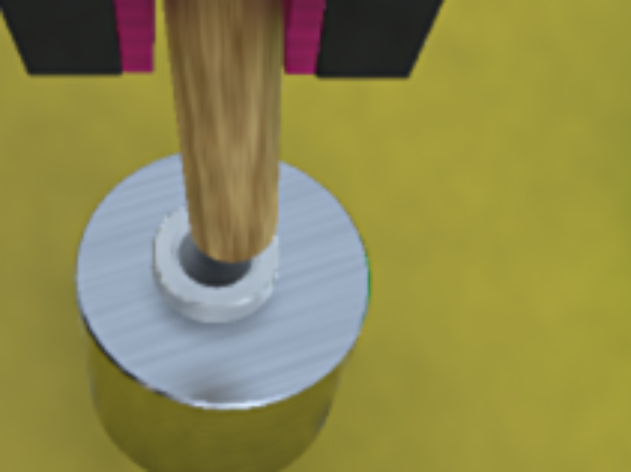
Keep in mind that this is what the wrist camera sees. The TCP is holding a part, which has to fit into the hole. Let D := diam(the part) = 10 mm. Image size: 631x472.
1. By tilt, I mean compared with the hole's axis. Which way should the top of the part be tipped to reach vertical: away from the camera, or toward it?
away
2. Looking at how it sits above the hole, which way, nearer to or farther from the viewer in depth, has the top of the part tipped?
Toward the viewer
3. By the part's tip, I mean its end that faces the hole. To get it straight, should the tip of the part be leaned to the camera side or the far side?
Lean it 3° to the camera side.
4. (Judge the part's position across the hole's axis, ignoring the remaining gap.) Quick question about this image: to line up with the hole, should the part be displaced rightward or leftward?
It should be displaced leftward.
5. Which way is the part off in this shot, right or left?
It's off to the right.
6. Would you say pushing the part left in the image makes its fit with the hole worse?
No
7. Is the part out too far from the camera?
No
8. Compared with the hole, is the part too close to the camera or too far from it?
Too close
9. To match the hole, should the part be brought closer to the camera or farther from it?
Farther
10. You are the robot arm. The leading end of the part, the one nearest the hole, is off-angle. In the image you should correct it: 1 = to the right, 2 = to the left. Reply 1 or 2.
2
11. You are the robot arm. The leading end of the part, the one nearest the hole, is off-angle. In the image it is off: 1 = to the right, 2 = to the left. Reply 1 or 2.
1
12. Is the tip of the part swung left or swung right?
It's swung right.
